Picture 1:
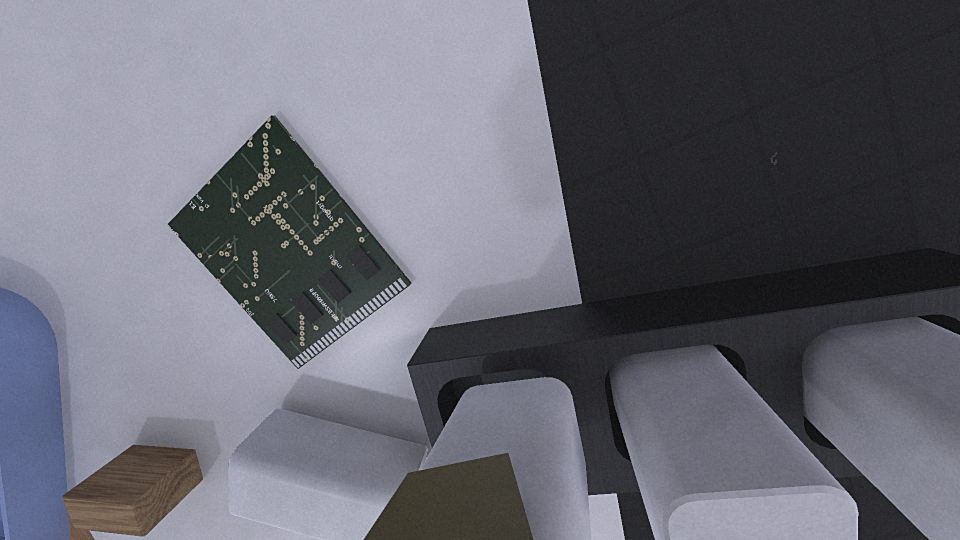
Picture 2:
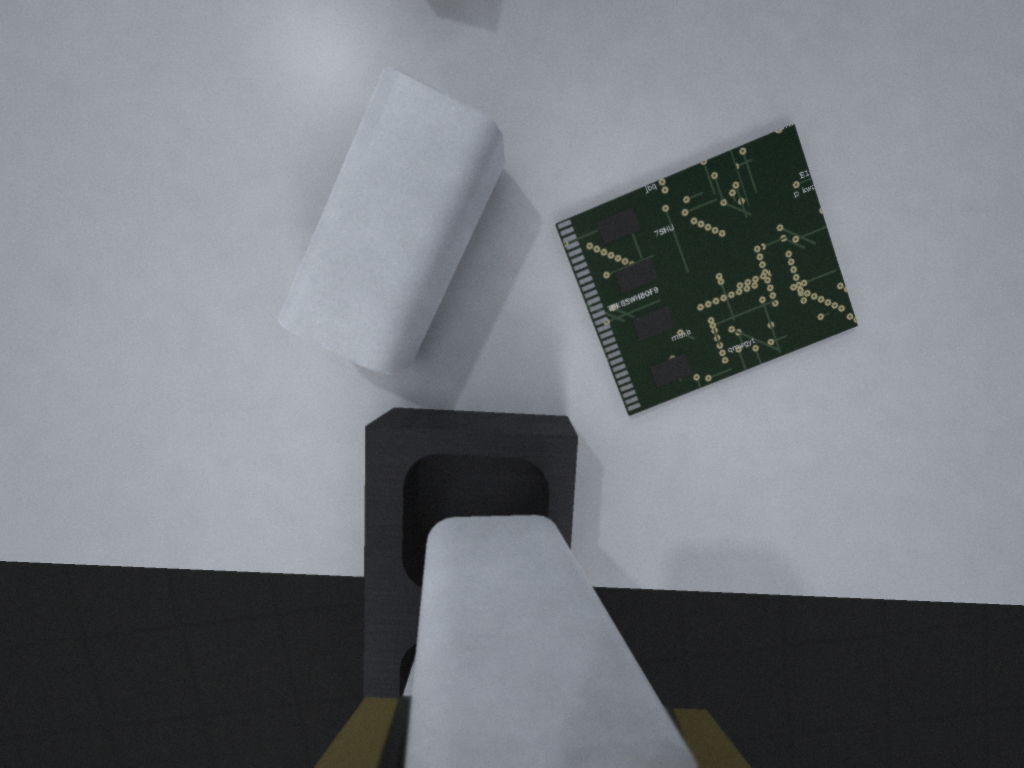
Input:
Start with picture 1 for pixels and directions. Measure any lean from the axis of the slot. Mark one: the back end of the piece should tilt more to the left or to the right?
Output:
right

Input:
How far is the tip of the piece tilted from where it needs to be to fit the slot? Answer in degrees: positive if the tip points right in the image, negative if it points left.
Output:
+4.7°

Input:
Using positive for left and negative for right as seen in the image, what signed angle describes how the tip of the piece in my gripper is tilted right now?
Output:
-4.7°

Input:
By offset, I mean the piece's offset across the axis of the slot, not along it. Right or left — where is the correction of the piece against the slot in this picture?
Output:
Left

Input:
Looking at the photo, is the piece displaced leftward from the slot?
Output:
No

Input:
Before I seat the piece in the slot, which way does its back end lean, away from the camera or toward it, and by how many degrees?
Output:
Toward the camera, by 7.8 degrees.

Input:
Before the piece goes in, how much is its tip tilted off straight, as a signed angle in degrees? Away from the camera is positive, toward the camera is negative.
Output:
+7.8°

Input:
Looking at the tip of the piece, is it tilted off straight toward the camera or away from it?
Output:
Away

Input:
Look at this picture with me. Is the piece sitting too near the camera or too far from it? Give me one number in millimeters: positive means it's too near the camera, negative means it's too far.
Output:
+7 mm
